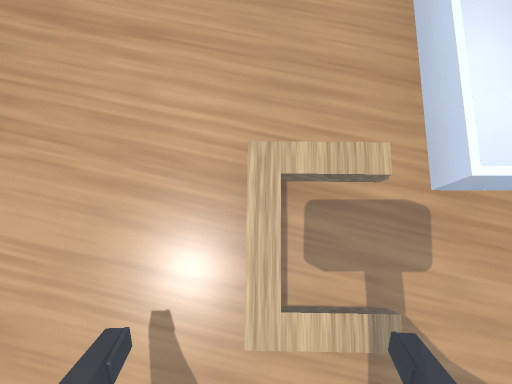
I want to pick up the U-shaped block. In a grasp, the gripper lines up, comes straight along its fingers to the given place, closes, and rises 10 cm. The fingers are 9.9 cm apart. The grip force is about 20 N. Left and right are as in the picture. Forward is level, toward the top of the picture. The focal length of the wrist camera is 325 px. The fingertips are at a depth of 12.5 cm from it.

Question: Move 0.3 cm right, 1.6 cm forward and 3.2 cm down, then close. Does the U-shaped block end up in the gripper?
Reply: No.

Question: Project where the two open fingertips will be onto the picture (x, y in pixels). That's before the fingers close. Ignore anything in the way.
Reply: (164, 285) and (366, 288)

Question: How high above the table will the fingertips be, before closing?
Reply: -0.2 cm
